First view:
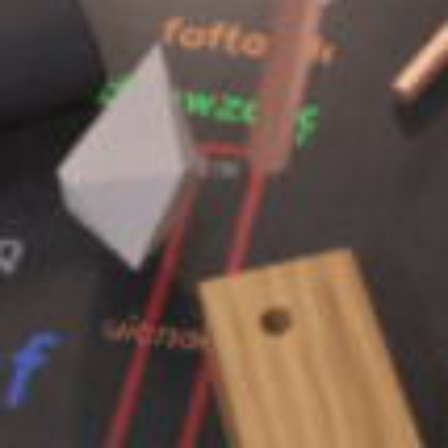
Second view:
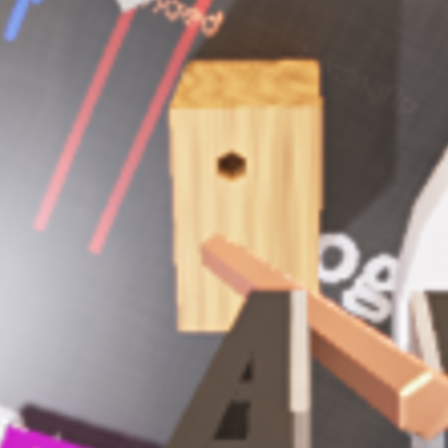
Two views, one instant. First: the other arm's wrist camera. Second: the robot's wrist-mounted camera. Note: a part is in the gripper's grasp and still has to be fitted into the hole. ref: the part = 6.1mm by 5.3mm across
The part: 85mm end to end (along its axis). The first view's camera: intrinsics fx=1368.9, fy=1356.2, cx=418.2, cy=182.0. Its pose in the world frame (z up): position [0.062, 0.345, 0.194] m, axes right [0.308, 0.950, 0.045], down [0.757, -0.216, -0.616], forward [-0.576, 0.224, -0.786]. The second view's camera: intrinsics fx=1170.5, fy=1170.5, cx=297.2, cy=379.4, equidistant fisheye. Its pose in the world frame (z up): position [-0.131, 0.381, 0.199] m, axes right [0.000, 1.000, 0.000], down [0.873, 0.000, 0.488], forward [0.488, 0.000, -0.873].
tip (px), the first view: (265, 164)
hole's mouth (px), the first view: (276, 321)
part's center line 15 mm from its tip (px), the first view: (283, 77)
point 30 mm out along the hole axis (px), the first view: (269, 217)
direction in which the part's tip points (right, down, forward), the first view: [-0.23, 0.81, 0.54]
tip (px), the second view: (217, 252)
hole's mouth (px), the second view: (231, 166)
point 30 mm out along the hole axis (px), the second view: (222, 226)
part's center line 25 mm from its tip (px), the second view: (257, 281)
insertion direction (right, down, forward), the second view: [0.00, -0.49, 0.87]
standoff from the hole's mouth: 42.2 mm
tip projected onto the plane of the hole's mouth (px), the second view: (231, 163)
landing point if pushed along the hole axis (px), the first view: (275, 317)
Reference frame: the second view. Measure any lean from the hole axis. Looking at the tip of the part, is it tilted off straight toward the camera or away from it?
Away
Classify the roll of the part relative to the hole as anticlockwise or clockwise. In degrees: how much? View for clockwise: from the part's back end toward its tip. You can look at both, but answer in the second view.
Can't tell exactly from this view: somewhere between 14° clockwise and 17° anticlockwise. I'd look again from closer, or from another side.
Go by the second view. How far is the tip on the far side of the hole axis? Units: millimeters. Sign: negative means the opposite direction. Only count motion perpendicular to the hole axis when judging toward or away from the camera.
-0.7
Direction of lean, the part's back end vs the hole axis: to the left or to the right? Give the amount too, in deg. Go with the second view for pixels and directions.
13° right
